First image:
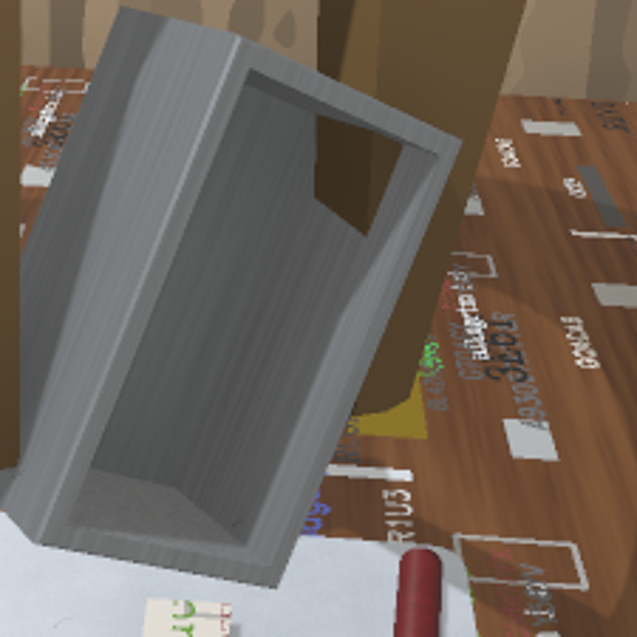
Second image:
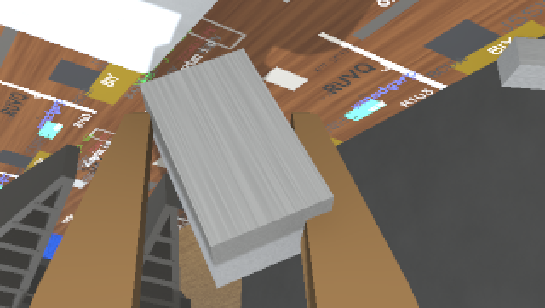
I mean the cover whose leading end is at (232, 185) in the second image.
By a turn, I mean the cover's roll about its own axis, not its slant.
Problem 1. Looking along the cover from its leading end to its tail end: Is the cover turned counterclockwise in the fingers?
No

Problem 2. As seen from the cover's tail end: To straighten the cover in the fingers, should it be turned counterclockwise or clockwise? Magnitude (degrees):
22.2° clockwise
